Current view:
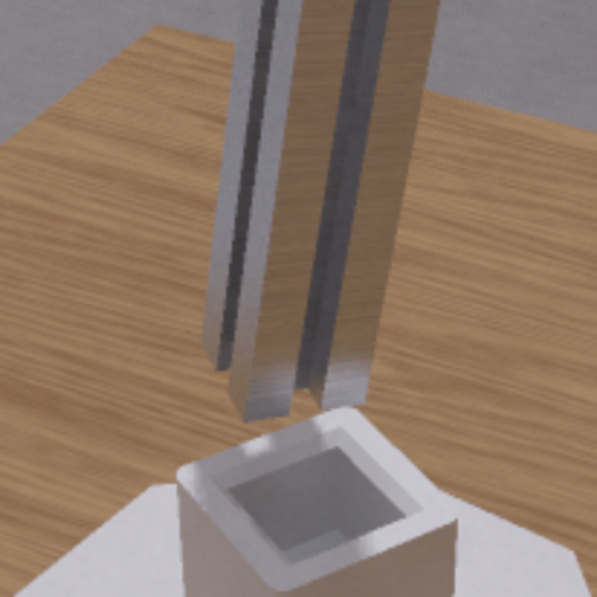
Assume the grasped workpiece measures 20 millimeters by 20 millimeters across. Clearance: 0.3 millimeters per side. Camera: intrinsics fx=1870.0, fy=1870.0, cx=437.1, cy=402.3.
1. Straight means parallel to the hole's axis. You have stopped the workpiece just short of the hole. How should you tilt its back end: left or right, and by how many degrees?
Left, 7.7°

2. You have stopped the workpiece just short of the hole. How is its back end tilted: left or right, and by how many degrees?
Right, 7.7°

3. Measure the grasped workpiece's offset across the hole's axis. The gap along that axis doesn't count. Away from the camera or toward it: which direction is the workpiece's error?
Away from the camera.

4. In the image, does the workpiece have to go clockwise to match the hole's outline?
No.

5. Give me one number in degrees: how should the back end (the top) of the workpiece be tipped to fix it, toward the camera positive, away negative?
-1.6°

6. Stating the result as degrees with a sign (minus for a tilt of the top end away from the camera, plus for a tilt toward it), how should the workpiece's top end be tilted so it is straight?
-1.6°

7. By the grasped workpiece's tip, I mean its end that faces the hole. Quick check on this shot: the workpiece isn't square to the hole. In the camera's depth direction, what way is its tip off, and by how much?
Away from the camera, 1.6°

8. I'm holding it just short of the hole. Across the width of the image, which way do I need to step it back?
To the right.
